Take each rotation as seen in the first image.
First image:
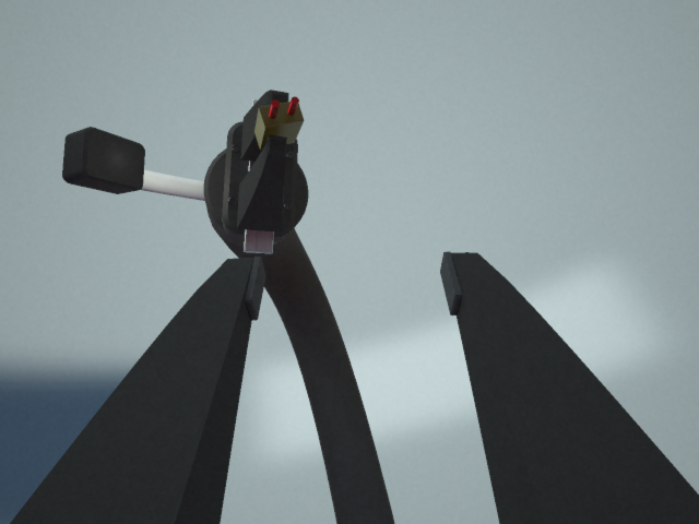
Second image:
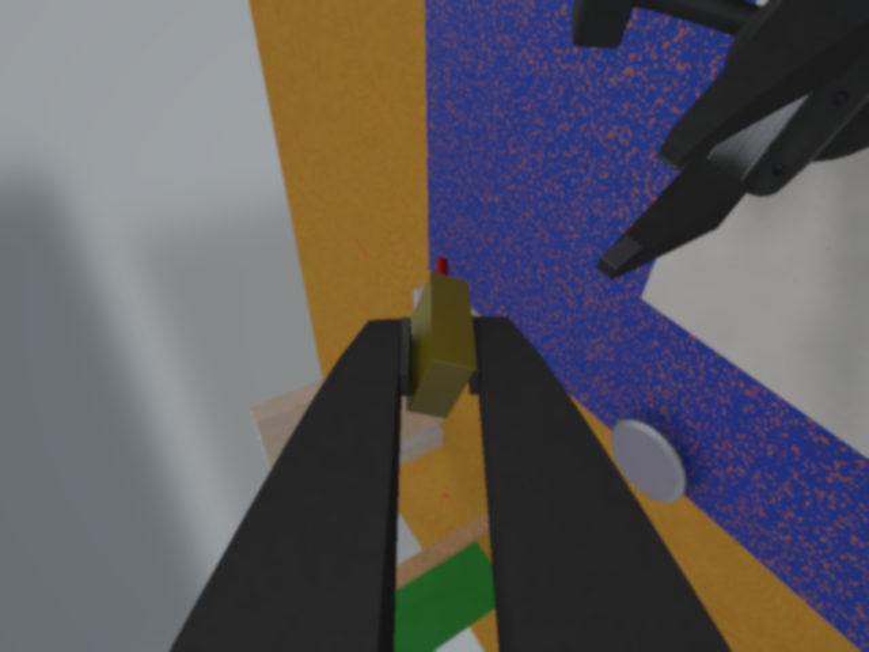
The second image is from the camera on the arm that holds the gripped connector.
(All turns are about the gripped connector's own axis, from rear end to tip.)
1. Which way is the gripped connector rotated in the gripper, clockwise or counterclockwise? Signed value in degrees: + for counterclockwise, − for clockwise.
19.9
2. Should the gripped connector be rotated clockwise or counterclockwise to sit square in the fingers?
Clockwise
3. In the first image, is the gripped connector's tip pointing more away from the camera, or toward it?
Toward
